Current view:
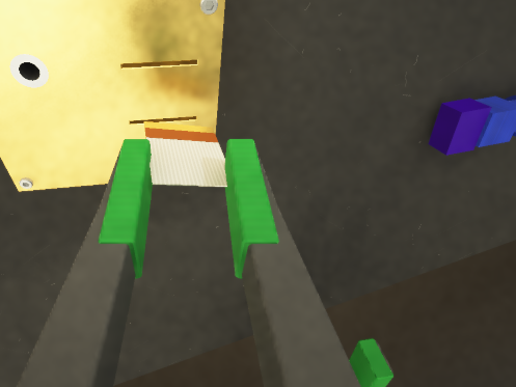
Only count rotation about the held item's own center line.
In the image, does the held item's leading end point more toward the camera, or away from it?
Away
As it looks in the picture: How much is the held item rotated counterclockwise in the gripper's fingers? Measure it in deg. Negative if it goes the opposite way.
-12.6
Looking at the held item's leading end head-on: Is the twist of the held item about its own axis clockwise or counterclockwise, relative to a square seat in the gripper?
Counterclockwise
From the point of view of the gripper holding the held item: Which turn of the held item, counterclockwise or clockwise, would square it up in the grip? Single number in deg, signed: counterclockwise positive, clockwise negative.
12.6
